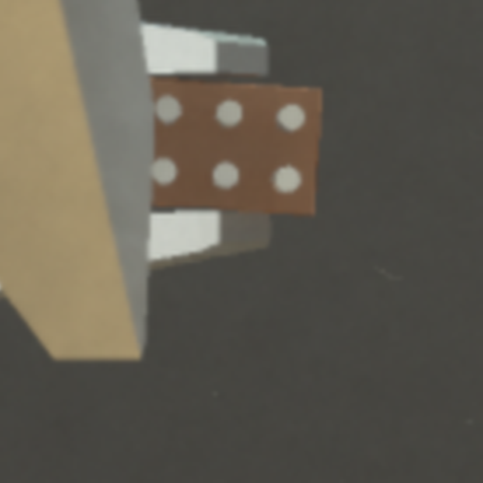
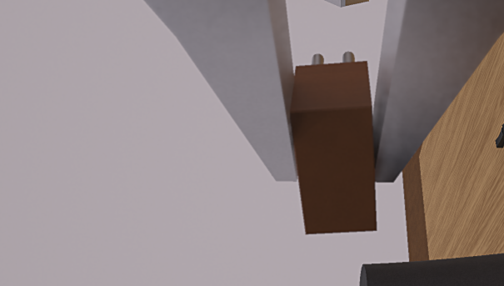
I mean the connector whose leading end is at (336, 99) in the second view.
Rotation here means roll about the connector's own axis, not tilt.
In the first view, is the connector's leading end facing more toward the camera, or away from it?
toward
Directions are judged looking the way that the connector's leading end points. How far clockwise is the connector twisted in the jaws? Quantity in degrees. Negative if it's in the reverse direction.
-5
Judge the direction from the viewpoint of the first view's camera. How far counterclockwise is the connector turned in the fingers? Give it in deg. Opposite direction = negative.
-5
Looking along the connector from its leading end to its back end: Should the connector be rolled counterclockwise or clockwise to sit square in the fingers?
counterclockwise
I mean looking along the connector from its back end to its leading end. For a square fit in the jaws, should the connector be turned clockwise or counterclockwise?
clockwise
